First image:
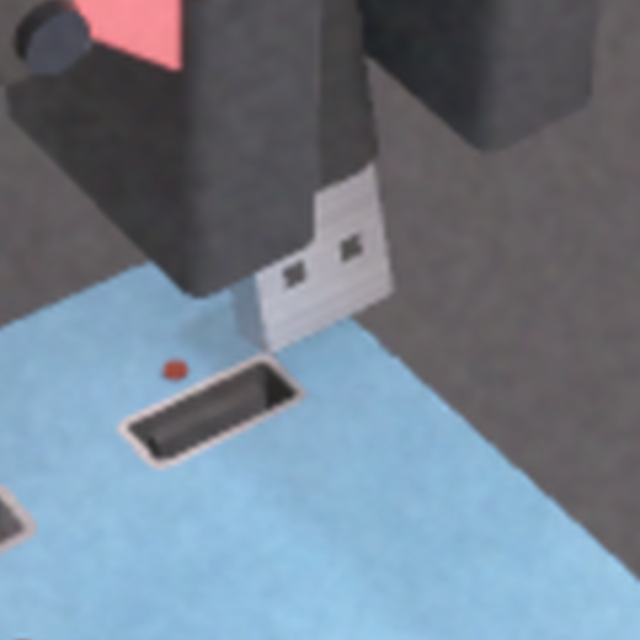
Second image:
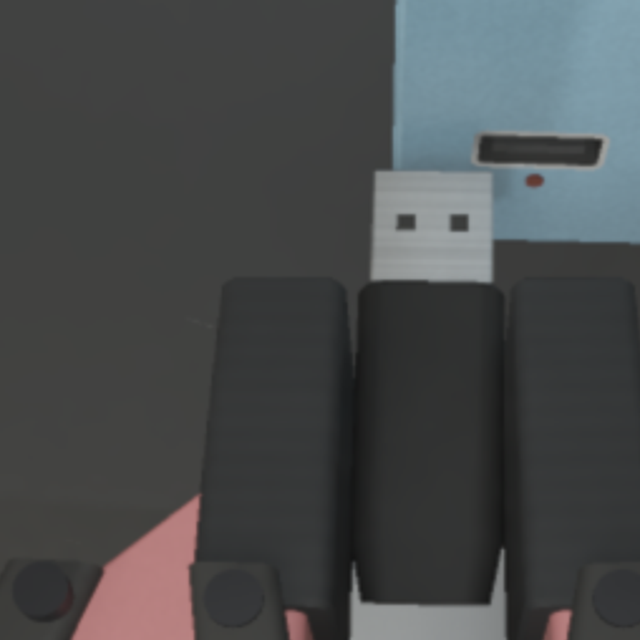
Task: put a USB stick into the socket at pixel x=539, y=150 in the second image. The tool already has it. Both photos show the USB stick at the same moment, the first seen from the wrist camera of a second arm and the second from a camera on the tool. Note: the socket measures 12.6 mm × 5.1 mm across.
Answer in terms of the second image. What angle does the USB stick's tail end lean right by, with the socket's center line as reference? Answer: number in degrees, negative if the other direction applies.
-1
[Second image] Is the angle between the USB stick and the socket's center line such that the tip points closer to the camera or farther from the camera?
closer
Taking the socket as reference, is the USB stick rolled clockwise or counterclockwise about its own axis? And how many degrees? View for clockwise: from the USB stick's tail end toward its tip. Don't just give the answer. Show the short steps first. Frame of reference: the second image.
Across its tip, its midline runs from [375, 177] to [492, 179]
Matched to the socket, that would run from [375, 176] to [492, 179]
So it's rolled about 2° counterclockwise
Final answer: counterclockwise, 2°
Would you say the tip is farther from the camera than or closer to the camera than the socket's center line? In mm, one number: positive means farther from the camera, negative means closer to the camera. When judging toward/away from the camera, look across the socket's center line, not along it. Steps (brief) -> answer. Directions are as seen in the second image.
The second image: tip at [433, 177], socket at [539, 150]
The first image: tip at [316, 315], socket at [213, 410]
Let g be the gap along the axis, d the offset away from the second image's camera, and s the offset to the right in the second image
s ≈ -11.0 mm
In the second image it looks 2.2 mm out along the axis: 0.82 g + 0.57 d + 0.03 s = 2.2
In the first image it looks 8.4 mm across the axis (right is positive): -0.58 d - 0.82 s = 8.4
Solving: g = 2.3 mm, d = 1.1 mm
Final answer: 1.1
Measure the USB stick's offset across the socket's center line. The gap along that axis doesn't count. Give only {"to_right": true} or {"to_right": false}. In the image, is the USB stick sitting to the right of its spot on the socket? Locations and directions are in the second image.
{"to_right": false}
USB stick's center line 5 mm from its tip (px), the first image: [307, 259]
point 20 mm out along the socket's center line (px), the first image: [198, 201]
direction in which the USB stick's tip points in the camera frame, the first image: [0.13, 0.91, 0.39]
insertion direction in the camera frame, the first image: [0.02, 0.84, 0.54]
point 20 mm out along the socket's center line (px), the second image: [548, 324]
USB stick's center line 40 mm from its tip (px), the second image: [425, 574]
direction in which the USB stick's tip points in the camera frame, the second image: [0.02, -0.95, 0.32]
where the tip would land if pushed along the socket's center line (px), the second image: [433, 157]
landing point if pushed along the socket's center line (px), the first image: [317, 340]
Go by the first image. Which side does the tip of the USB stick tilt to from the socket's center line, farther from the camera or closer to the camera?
closer
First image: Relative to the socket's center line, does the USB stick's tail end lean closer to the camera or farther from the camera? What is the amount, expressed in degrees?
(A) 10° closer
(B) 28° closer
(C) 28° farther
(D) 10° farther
D
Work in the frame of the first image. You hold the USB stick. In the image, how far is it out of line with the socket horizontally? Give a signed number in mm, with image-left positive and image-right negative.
-8.3 mm
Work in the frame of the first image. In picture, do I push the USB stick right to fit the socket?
No
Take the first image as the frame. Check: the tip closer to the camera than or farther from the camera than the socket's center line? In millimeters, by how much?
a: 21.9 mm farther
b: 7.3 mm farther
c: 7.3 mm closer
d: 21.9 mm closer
b
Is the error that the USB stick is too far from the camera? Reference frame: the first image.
Yes
